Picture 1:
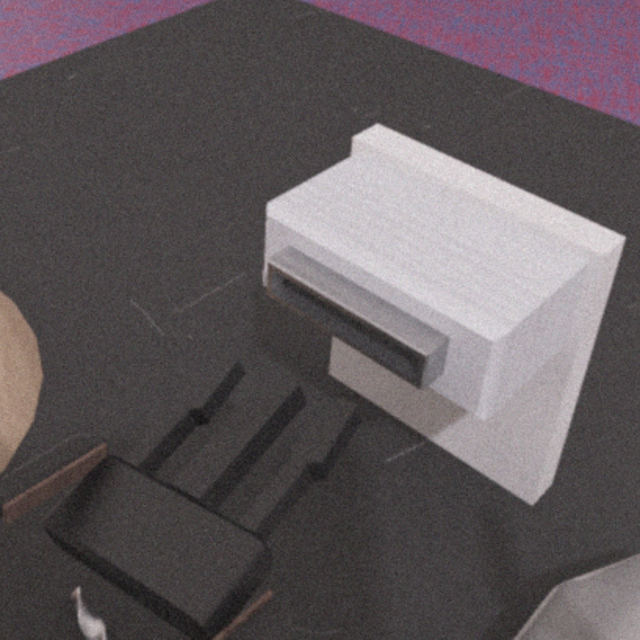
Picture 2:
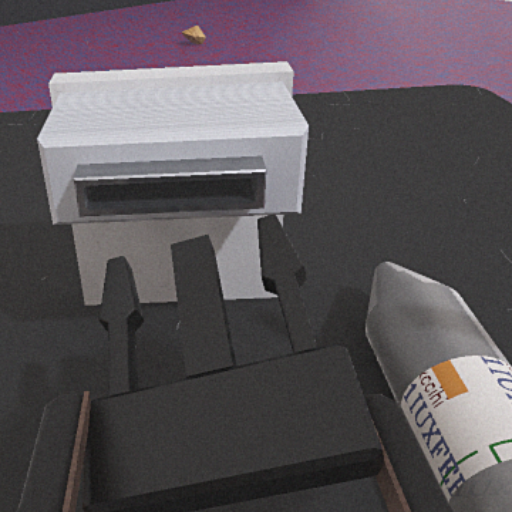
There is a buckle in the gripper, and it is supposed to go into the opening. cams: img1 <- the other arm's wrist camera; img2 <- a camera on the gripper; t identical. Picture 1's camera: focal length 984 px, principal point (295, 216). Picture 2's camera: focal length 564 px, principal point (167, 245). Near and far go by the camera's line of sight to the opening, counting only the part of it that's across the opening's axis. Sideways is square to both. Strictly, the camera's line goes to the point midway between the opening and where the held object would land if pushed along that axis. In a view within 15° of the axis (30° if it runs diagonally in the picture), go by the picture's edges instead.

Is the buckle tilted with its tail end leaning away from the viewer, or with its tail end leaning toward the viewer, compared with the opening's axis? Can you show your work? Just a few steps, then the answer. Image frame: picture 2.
If it were straight, the buckle would be seen about 33° from end-on
It's seen about 48° from end-on
Its tail end leans 48 - 33 = 15° away from the viewer, so its leading end points toward the viewer
Answer: away
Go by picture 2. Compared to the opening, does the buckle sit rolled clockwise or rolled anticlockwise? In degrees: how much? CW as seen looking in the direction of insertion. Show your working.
Across its leading end, its midline runs from (110, 268) to (278, 222)
Matched to the opening, that would run from (105, 253) to (278, 238)
So it's rolled about 15° anticlockwise
Answer: 15° anticlockwise
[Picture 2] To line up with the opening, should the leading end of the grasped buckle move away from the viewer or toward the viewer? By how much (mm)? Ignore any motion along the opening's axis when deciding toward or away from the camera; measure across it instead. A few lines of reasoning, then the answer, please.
Picture 2: leading end at (192, 245), opening at (170, 194)
Picture 1: leading end at (290, 385), opening at (340, 323)
Let g be the gap along the axis, d the offset away from picture 2's camera, and s the offset to the right in picture 2
s ≈ 3.7 mm
In picture 2 it looks 9.2 mm out along the axis: 0.46 g + 0.89 d - 0.03 s = 9.2
In picture 1 it looks 13.5 mm out along the axis: 0.78 g + 0.51 d - 0.36 s = 13.5
Solving: g = 18.4 mm, d = 1.0 mm
Answer: 1.0 mm toward
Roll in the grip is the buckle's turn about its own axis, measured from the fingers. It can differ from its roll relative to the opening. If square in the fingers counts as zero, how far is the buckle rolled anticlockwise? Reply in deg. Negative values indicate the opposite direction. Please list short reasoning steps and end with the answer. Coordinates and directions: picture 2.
Across its leading end, its midline runs from (110, 268) to (278, 222)
Square in the fingers, that would run from (105, 251) to (278, 240)
So it's rolled about 17° anticlockwise
Answer: 17
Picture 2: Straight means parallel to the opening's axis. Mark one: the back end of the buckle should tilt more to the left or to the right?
left
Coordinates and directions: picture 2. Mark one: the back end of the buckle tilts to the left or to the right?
right
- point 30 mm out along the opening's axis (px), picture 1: (228, 404)
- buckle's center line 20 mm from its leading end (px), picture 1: (217, 469)
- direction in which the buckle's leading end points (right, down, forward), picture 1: [0.61, -0.61, 0.51]
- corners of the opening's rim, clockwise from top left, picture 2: (82, 185), (258, 177), (257, 202), (85, 210)
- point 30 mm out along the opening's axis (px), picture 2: (172, 281)
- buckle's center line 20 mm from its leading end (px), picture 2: (207, 339)
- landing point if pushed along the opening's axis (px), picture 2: (188, 198)
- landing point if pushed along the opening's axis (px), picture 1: (355, 336)
